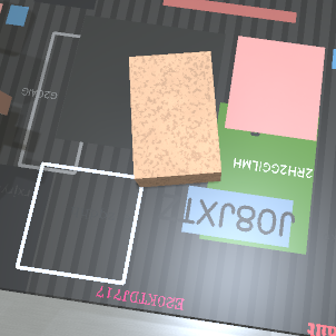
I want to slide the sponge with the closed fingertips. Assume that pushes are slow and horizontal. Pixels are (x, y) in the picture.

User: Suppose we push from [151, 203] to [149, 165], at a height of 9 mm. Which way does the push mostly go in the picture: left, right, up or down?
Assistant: up

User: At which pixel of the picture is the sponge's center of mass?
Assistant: [175, 119]

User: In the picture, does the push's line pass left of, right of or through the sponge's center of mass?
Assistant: Left of it

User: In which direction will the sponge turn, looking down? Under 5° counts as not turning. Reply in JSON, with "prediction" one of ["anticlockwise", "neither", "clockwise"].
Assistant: {"prediction": "clockwise"}
